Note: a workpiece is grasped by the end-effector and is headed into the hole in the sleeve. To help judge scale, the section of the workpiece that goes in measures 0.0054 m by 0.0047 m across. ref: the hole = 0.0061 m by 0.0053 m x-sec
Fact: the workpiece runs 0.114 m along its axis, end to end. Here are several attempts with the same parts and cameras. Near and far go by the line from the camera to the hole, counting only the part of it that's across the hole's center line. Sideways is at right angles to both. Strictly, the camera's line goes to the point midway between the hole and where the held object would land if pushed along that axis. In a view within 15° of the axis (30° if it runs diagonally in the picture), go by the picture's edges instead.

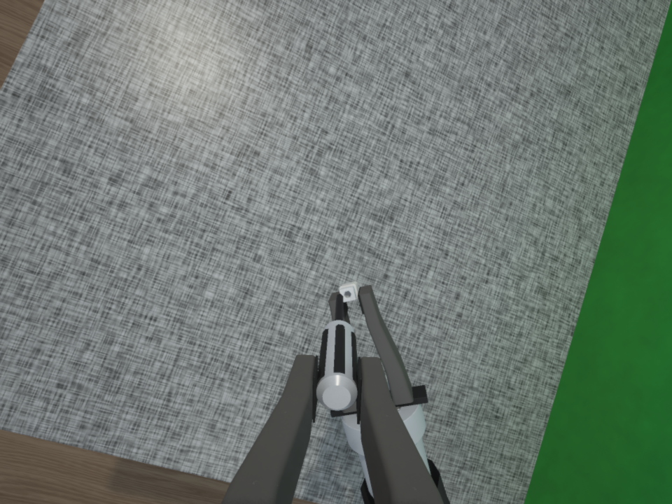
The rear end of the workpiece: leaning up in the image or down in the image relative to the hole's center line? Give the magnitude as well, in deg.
Down, 13°

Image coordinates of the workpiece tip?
(339, 296)

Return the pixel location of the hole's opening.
(347, 294)

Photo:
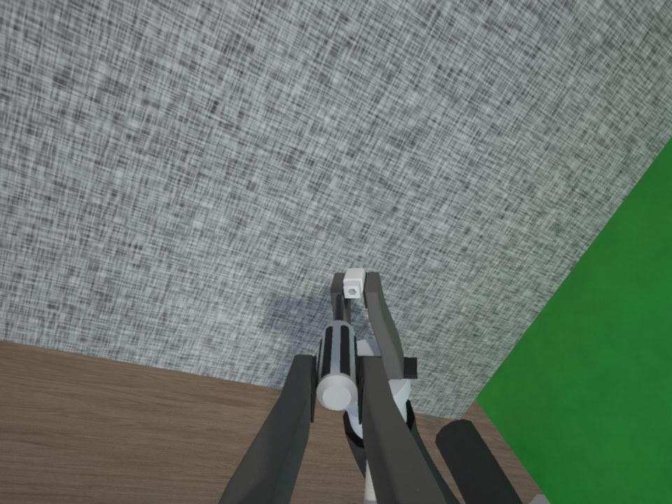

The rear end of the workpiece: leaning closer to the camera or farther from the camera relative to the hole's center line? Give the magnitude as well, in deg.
Closer, 14°

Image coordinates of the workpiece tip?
(339, 296)

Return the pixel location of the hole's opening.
(351, 292)

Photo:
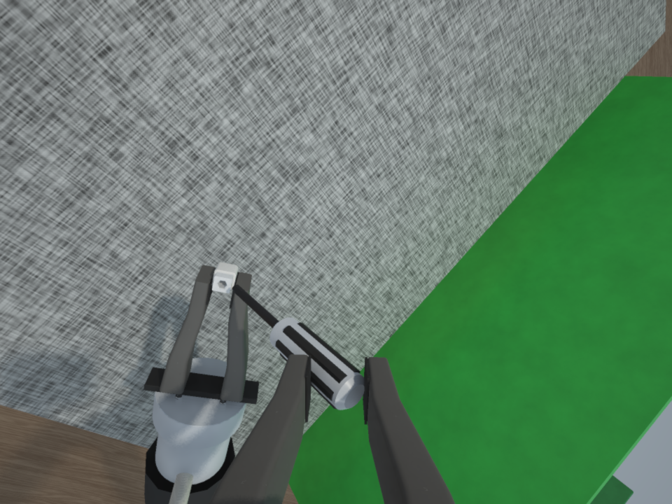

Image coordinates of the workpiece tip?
(235, 287)

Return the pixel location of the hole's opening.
(222, 284)

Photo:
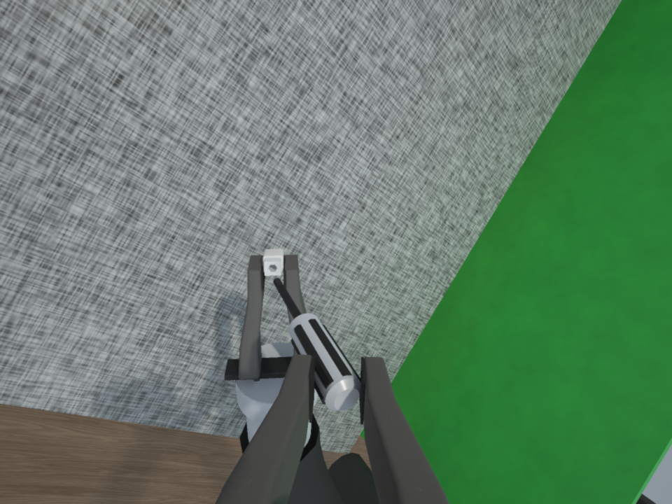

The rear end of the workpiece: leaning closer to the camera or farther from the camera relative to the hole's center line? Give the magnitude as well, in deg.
Farther, 4°

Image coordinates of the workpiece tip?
(276, 280)

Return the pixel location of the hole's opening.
(272, 268)

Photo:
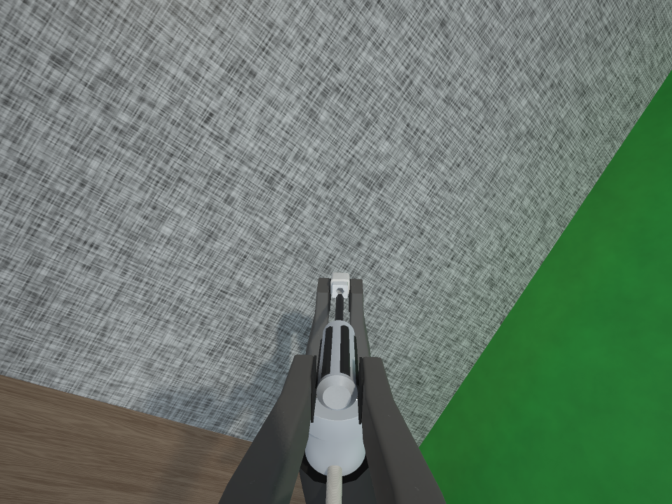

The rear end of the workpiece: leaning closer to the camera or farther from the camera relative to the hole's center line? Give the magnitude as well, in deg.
0°

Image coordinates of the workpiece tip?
(339, 296)

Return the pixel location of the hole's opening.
(340, 291)

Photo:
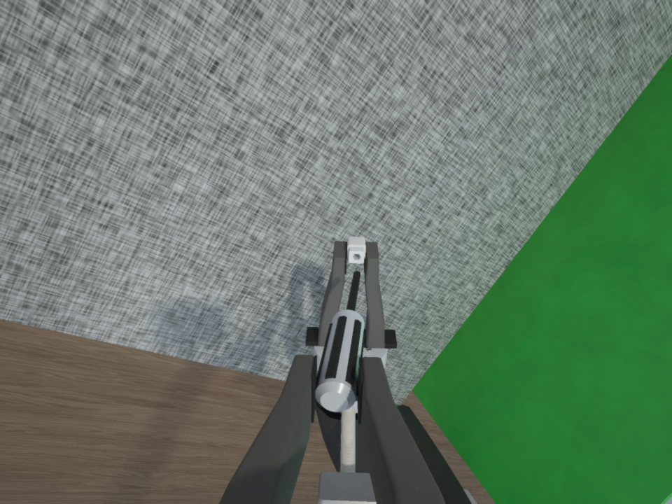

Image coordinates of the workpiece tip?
(357, 273)

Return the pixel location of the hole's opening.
(356, 257)

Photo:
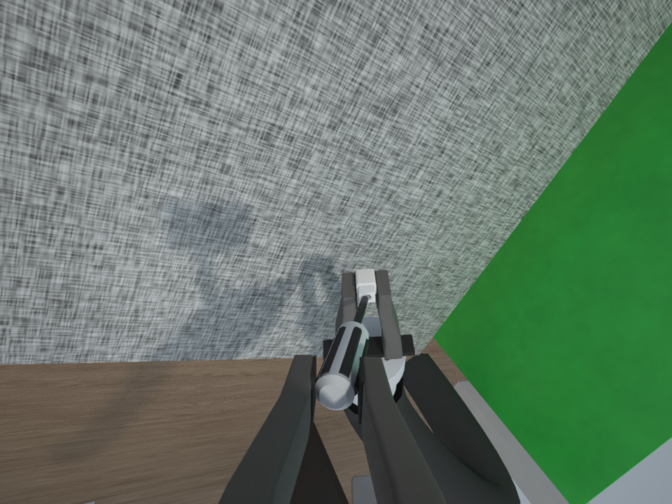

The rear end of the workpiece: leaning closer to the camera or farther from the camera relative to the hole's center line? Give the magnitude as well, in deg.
Closer, 26°

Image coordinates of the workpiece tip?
(364, 298)

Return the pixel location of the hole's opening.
(367, 297)

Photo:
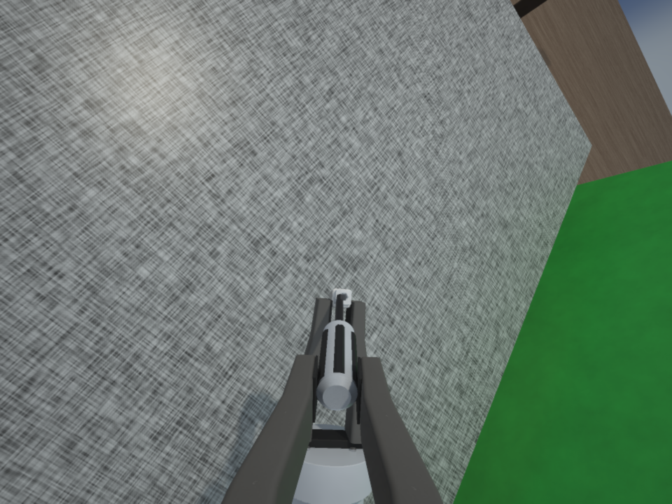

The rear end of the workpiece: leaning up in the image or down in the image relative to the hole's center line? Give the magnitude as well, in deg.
Down, 28°

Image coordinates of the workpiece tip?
(339, 296)

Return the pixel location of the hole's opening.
(343, 297)
